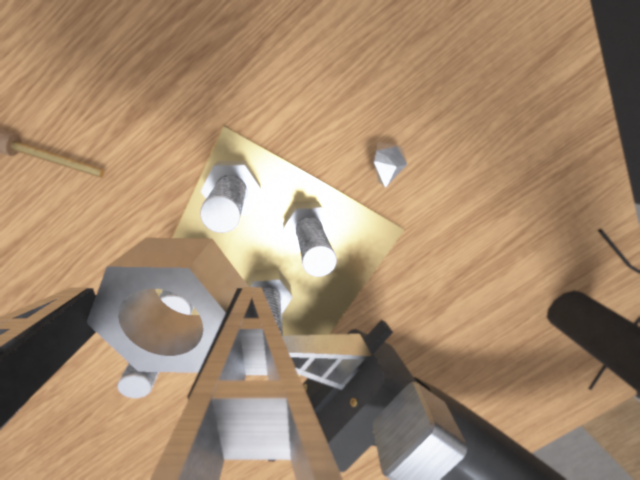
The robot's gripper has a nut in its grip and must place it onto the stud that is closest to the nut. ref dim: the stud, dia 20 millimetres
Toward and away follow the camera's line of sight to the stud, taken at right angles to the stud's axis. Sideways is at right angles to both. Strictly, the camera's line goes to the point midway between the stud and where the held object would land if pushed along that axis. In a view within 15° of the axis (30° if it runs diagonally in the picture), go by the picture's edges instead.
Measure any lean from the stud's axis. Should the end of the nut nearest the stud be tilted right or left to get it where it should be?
left
